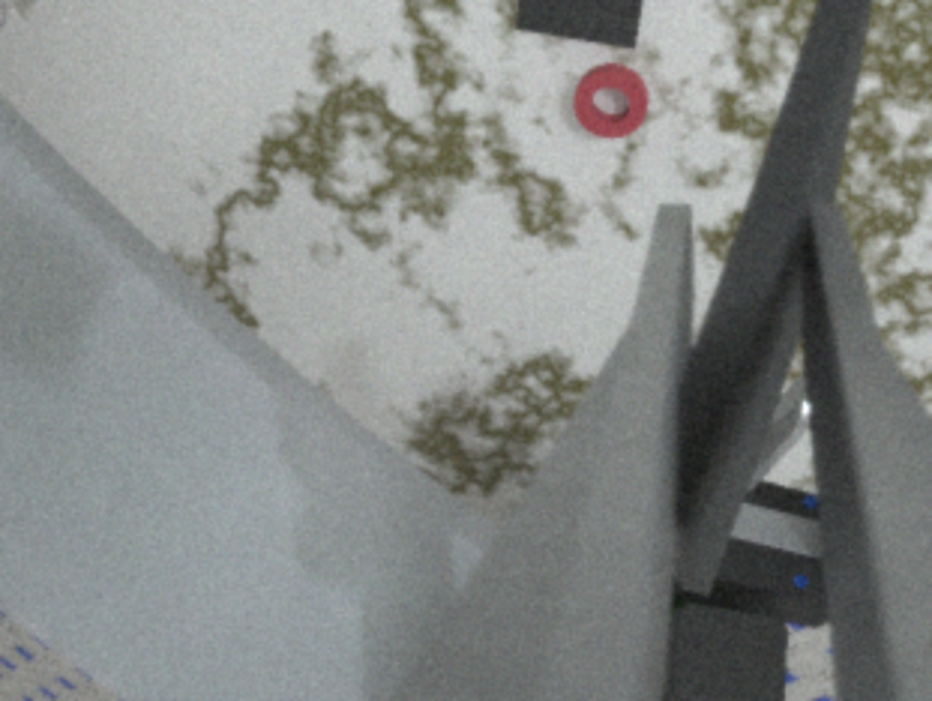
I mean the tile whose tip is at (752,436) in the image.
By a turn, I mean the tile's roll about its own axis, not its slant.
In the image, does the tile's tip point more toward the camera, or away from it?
Away

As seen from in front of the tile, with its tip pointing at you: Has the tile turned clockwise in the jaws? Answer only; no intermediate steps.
No

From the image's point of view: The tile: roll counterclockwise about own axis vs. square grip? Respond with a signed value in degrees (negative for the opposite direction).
-18
